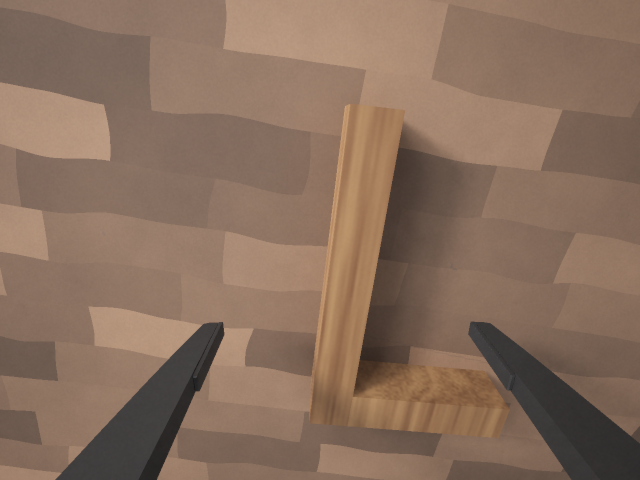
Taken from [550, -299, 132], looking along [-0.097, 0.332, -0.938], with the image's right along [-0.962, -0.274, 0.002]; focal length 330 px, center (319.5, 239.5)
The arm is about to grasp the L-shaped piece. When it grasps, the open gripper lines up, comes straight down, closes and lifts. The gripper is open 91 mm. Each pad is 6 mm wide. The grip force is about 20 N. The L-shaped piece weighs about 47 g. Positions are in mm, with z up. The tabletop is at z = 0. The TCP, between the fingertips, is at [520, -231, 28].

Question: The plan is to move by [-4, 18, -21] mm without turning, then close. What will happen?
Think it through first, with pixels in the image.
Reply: Open fingertips: [238, 334] and [440, 334]
Their height above the table: 7 mm
Way in: clear.
The fingers overlap it by 17 mm from their tips.
Width at the pads: 17 mm
Once gripped, the pads press on it about 5° from head-on.
Weight: about 47 g
Center of mass: [374, 324], 18 mm horizontally from the middle of where it's gripped
The pads can hold that.
Answer: It's held firmly, and lifts cleanly.

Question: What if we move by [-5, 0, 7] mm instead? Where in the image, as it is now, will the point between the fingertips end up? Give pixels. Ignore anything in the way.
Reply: [360, 341]
